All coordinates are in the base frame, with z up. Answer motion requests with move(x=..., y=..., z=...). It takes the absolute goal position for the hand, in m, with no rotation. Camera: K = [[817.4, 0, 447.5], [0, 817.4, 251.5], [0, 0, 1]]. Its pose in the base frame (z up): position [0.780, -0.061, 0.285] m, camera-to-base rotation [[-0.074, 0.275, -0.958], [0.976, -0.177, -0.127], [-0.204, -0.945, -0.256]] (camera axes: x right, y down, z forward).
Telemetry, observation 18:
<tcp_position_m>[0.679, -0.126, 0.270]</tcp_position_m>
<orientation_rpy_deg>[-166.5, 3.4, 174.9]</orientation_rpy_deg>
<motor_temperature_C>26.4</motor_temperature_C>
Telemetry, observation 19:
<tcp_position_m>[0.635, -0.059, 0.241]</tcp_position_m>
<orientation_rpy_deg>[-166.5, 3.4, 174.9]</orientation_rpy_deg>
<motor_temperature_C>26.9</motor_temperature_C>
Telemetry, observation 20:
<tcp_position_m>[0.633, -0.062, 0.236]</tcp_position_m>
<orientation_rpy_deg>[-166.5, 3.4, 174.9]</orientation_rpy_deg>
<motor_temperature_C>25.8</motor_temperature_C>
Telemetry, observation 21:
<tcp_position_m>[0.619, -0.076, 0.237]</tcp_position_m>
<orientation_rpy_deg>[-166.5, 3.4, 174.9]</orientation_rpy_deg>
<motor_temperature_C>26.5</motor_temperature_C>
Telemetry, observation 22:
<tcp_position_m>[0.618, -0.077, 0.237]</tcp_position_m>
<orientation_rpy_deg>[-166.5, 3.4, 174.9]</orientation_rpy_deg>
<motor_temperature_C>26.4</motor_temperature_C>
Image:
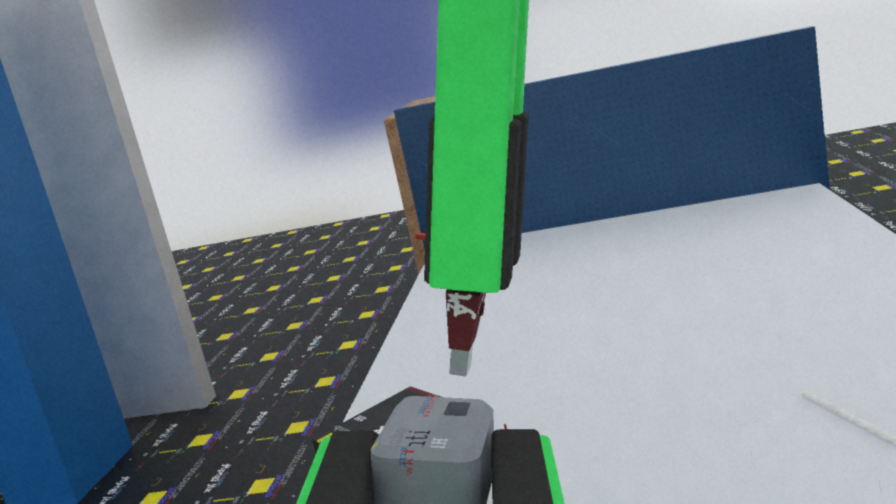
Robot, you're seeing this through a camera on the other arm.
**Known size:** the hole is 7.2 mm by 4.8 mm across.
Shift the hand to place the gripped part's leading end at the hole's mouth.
move(x=0.623, y=-0.079, z=0.231)

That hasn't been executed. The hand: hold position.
move(x=0.618, y=-0.077, z=0.237)

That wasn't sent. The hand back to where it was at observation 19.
move(x=0.635, y=-0.059, z=0.241)
